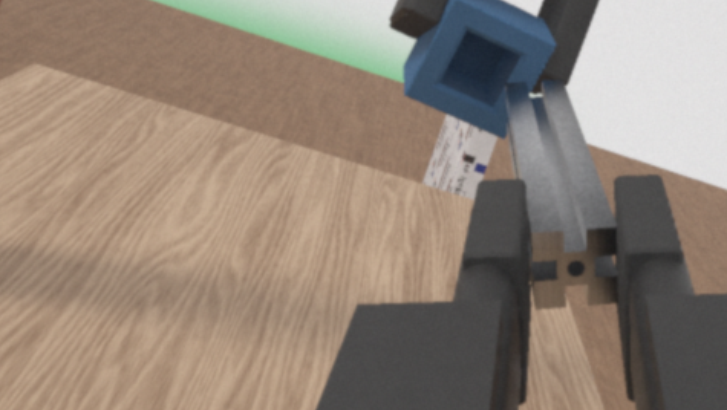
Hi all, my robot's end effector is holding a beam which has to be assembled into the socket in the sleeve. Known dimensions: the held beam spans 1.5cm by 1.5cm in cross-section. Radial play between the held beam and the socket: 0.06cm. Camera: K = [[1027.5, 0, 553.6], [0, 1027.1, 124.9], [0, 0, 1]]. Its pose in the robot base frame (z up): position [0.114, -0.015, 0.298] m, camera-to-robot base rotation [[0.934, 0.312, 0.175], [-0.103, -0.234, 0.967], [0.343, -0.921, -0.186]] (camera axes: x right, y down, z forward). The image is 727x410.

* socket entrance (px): [480, 70]
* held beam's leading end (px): [535, 108]
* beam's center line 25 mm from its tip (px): [543, 140]
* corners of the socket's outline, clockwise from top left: [466, 31], [521, 57], [493, 109], [439, 84]
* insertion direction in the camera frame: [-0.15, -0.37, 0.92]
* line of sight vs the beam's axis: 18 degrees
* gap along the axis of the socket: 9.8 mm
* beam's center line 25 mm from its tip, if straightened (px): [548, 146]
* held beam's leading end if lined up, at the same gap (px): [483, 83]
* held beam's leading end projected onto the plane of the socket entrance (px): [530, 95]
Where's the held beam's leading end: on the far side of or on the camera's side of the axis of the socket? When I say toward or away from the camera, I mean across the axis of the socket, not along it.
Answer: far side
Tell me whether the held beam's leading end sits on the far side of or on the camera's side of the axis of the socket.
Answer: far side
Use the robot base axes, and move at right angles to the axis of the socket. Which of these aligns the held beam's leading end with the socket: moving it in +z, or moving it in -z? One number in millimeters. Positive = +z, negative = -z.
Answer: 2.4
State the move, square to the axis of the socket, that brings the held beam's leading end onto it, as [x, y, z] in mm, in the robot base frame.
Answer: [-15.1, -1.7, 2.4]
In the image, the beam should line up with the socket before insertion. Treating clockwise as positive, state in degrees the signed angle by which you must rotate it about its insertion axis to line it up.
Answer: +30°
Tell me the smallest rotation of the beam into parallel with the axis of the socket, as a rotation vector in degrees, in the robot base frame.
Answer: [2, 0, 4]
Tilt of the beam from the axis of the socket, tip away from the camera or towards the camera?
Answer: away
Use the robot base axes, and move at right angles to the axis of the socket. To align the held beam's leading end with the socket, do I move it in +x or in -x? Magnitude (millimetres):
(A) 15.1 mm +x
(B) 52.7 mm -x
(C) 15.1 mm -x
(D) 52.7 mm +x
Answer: C
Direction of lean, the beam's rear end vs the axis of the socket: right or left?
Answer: left
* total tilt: 4 degrees
